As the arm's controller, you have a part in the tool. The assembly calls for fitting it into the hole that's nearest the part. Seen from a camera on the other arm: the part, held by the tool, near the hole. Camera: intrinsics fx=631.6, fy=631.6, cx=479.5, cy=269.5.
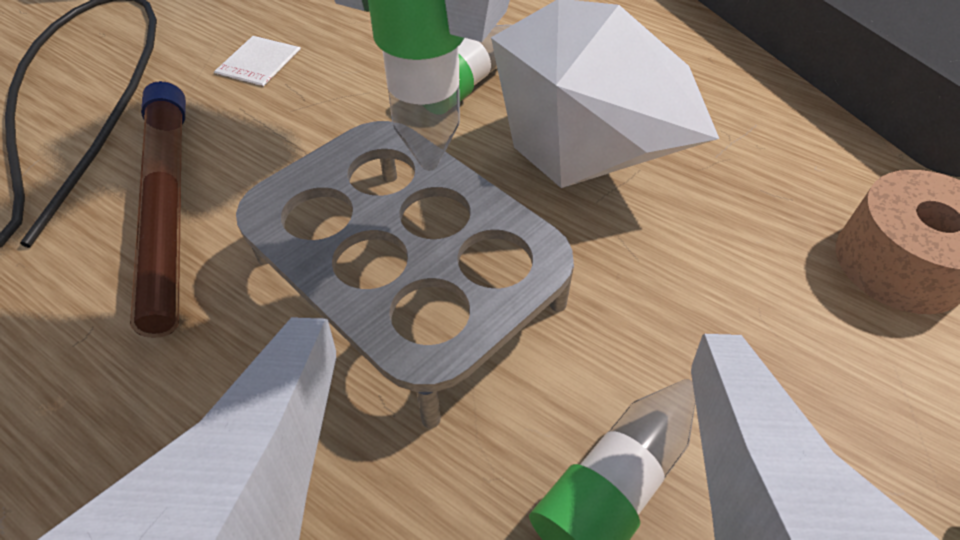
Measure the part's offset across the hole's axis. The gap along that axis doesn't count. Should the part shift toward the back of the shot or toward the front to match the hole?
Toward the back

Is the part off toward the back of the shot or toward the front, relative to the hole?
Toward the front
